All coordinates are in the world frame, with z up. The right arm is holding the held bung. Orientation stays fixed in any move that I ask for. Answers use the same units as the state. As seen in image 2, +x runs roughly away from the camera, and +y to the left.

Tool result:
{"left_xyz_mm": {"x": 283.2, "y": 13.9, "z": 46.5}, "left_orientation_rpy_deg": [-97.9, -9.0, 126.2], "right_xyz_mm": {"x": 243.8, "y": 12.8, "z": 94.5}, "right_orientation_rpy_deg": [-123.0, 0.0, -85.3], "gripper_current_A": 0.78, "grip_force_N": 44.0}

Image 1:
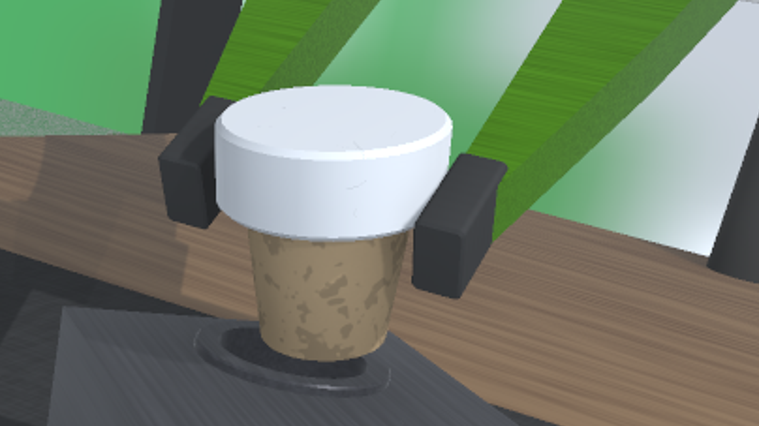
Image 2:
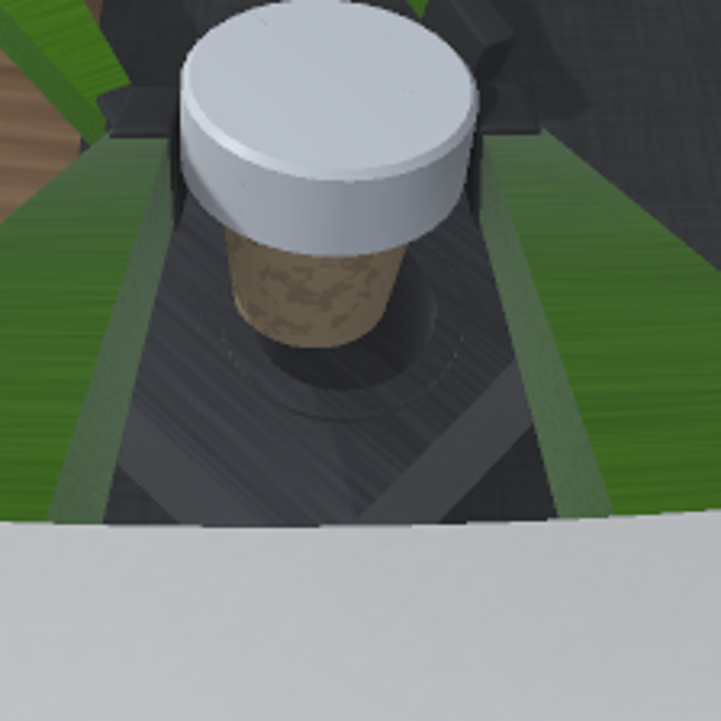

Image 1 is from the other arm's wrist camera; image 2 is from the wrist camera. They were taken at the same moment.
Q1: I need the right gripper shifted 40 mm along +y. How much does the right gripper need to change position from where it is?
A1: {"x": 0.0, "y": 40.0, "z": 0.0}
